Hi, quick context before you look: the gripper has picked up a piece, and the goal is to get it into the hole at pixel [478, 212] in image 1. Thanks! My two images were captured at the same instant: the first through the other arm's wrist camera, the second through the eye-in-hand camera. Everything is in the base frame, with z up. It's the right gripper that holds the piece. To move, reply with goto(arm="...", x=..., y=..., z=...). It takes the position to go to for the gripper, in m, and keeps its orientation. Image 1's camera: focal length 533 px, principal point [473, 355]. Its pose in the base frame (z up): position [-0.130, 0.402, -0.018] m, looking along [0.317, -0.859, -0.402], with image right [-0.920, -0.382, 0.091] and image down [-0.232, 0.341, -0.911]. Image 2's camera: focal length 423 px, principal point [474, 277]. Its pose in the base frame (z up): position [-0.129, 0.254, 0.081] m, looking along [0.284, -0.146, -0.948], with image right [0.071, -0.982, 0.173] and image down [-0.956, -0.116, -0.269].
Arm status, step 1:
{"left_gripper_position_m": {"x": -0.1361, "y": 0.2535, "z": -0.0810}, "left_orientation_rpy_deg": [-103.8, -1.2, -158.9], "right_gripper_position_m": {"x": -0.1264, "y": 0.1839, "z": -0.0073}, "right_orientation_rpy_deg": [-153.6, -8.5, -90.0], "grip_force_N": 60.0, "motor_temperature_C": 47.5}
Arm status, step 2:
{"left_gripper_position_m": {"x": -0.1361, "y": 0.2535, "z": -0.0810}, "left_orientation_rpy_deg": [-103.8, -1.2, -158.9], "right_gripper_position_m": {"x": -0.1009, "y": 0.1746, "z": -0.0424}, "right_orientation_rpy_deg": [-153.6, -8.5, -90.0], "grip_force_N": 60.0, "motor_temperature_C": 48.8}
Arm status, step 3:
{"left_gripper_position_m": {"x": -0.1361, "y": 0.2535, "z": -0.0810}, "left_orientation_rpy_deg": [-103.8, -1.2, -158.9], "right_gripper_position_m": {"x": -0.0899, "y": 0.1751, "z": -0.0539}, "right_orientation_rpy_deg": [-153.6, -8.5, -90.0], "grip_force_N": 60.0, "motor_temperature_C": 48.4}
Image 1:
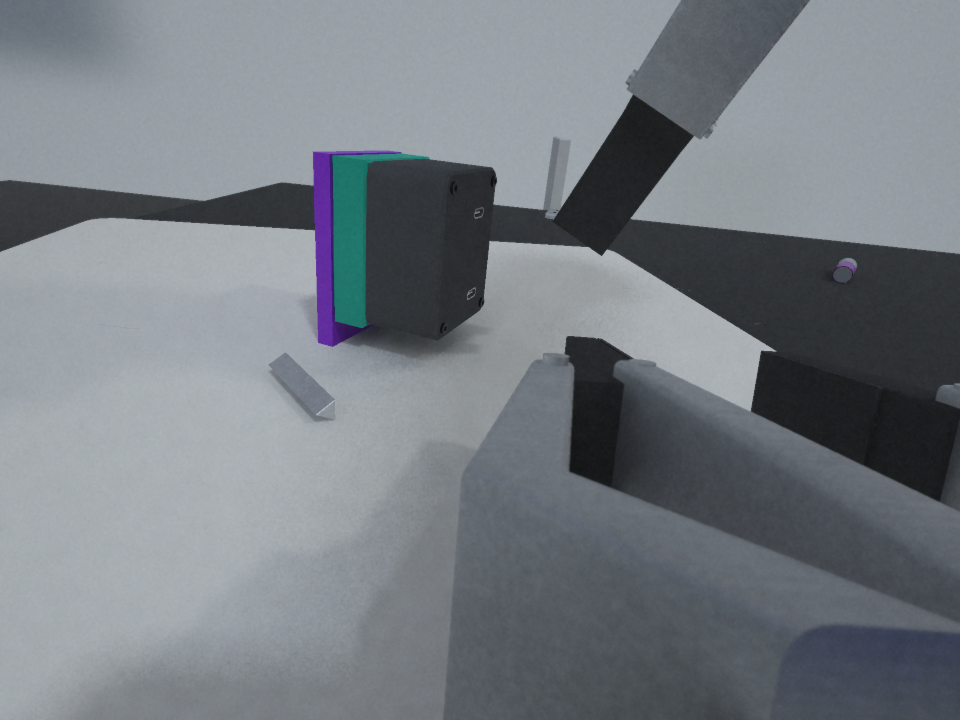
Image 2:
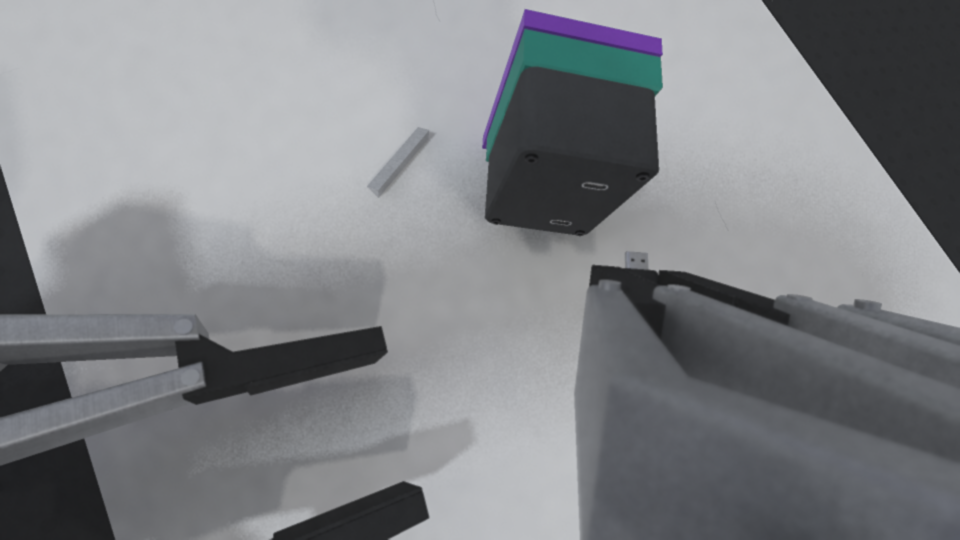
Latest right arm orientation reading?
[-153.6, -8.5, -90.0]
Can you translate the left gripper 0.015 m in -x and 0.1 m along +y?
goto(arm="left", x=-0.1511, y=0.3535, z=-0.0810)
